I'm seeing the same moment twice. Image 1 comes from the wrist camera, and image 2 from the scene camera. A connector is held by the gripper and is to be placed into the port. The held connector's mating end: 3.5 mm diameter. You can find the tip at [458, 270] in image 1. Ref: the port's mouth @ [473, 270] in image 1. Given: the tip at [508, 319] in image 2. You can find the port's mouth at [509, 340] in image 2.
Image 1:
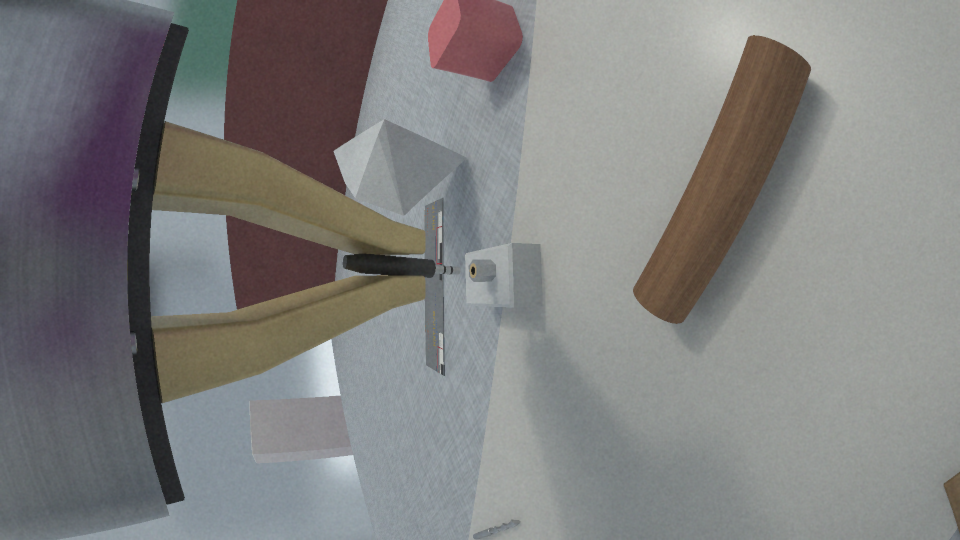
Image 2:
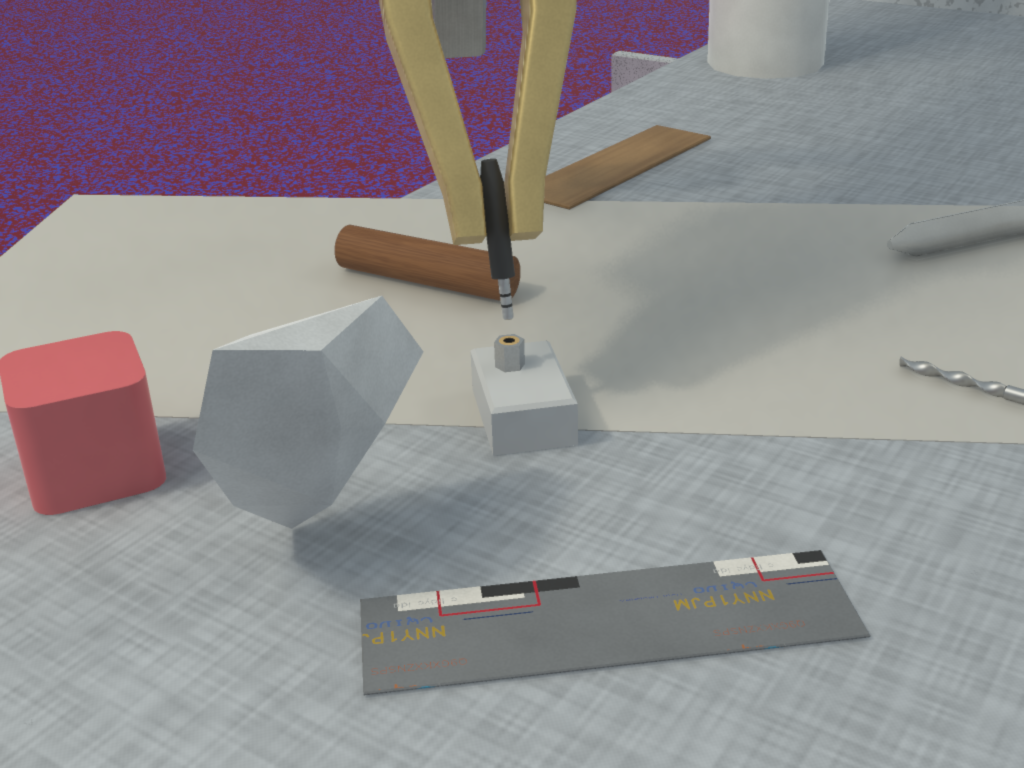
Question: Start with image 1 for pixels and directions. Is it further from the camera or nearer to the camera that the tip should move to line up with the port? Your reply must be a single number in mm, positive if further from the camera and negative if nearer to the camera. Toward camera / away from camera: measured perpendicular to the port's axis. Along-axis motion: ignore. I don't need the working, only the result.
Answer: 0.8

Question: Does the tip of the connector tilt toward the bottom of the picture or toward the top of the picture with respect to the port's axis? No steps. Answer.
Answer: Down

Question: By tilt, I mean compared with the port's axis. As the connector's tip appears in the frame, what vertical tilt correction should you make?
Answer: Tip tilted up

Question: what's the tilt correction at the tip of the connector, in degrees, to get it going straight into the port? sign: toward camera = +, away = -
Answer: +10.1°

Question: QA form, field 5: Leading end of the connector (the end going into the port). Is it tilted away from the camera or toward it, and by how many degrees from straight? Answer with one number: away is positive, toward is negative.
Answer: 10.1°

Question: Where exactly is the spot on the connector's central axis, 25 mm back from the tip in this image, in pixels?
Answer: [406, 266]

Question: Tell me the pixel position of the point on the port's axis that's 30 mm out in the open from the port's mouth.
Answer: [407, 270]

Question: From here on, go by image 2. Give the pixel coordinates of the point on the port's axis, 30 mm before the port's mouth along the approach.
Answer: [505, 253]

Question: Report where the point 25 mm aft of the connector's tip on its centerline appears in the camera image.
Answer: [499, 242]

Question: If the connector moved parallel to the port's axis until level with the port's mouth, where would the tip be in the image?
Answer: [509, 339]

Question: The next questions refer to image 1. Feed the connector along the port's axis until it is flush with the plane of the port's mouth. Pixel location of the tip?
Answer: [474, 270]

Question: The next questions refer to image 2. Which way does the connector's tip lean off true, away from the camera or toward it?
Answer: Toward
